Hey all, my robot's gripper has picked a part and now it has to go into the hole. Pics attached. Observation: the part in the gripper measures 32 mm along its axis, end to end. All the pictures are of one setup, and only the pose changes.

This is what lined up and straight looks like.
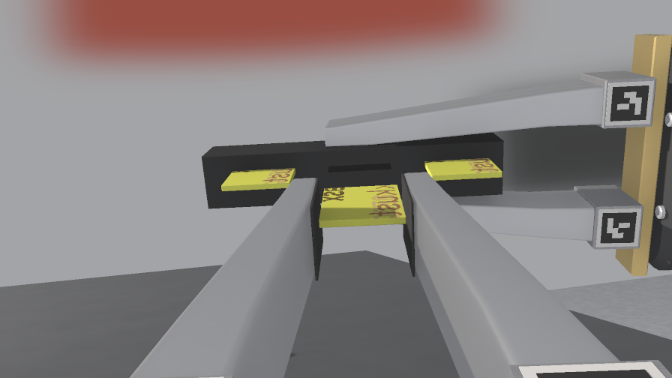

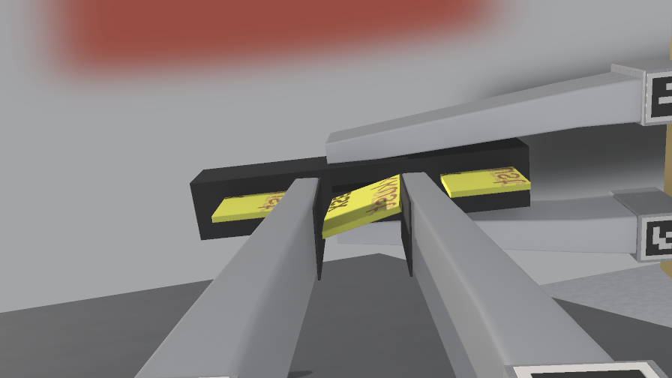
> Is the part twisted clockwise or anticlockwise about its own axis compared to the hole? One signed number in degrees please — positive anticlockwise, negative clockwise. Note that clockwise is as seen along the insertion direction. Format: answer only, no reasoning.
+16
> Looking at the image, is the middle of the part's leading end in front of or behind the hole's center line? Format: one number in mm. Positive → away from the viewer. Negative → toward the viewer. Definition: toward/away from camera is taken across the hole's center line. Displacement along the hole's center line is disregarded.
0.0
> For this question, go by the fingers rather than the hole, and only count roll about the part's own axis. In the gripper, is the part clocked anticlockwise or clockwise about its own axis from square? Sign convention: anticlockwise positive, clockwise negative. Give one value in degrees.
+19
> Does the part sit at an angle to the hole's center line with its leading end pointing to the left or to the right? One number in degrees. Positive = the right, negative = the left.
+5
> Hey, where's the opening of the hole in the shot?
[367, 185]
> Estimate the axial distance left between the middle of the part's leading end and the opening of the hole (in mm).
3.8 mm

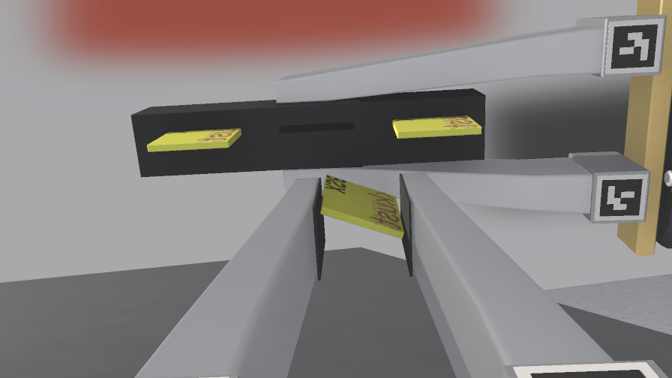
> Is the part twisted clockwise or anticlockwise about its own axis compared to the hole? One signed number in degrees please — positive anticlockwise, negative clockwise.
-21
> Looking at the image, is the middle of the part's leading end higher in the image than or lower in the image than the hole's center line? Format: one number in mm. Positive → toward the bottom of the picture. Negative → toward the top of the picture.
+19.9
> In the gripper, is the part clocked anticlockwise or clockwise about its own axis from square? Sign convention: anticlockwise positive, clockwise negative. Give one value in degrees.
-21
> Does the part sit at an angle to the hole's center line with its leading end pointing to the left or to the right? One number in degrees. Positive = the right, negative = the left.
0
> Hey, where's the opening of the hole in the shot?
[316, 127]
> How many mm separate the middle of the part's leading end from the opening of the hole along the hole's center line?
Unclear from nearly end-on: probably 0 to 15 mm. A look from the side would help.
